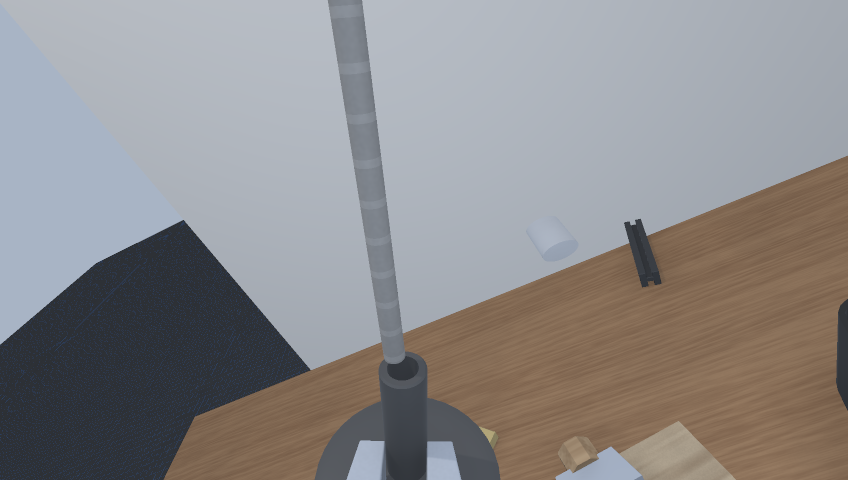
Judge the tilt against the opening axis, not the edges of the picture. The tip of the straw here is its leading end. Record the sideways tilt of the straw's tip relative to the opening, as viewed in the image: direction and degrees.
Right, 3°
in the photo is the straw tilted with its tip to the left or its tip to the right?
right
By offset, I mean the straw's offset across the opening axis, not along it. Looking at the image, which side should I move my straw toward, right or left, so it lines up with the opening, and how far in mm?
Right, 1.4 mm
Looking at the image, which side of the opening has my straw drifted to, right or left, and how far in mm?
Left, 1.4 mm
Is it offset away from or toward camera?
Away
